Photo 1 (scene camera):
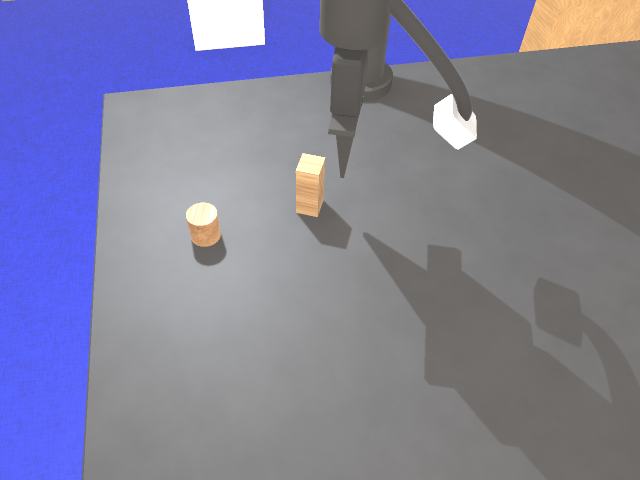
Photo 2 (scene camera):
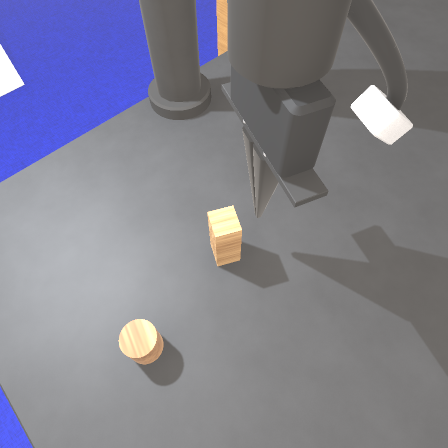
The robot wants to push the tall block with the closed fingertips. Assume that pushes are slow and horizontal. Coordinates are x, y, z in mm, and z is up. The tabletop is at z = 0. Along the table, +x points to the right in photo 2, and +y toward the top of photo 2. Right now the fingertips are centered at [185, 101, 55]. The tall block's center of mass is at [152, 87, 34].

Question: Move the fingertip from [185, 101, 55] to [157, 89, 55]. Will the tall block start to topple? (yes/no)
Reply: yes
